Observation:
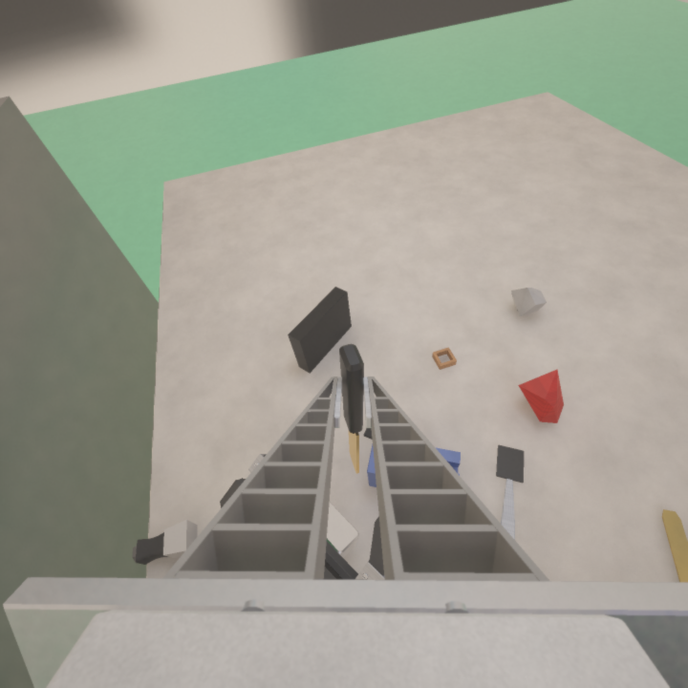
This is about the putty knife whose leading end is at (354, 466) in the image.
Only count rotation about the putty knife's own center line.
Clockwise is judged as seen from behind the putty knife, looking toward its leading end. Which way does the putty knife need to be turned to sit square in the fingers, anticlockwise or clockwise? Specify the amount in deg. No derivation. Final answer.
Clockwise, 18°

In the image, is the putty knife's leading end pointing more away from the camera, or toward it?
Away

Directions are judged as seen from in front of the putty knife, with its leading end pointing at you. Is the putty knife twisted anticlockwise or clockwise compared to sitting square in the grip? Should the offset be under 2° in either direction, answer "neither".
Clockwise
